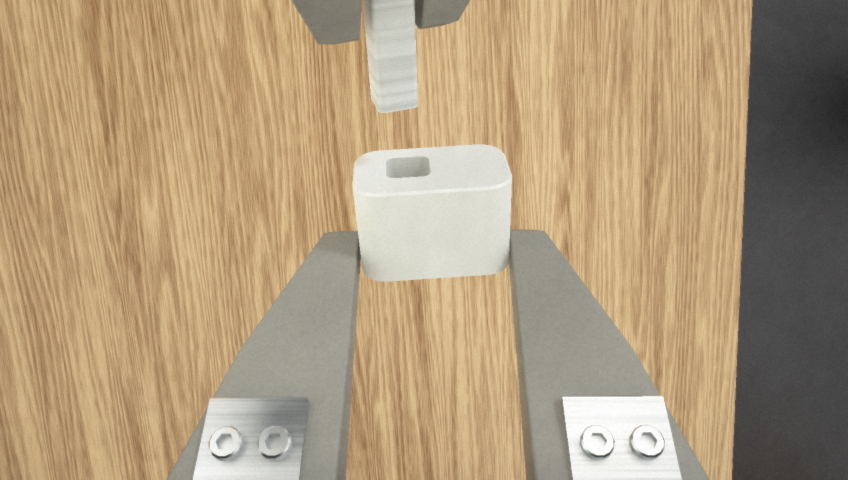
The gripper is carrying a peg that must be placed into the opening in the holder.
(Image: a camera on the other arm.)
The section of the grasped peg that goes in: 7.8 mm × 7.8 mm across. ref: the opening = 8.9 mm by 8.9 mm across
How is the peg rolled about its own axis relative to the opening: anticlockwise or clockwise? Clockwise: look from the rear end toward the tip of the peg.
Anticlockwise

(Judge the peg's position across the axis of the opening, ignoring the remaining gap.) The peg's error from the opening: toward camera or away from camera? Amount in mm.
Away from camera, 1.2 mm.

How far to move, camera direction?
1.2 mm toward the camera.

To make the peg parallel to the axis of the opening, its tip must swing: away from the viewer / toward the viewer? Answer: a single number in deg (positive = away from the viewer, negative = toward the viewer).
-6

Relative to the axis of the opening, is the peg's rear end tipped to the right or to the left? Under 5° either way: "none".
none

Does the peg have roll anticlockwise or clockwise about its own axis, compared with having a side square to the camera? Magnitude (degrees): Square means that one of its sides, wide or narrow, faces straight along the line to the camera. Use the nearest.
Anticlockwise, 14°

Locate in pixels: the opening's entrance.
(407, 166)

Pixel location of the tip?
(394, 101)

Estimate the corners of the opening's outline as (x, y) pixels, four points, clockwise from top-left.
(385, 158), (428, 155), (431, 175), (386, 178)

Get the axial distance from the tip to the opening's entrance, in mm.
13.6 mm

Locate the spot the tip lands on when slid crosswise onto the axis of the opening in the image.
(403, 103)

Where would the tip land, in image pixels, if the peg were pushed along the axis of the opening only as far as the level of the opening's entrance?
(398, 164)

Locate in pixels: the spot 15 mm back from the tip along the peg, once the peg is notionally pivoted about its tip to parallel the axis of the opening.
(388, 21)
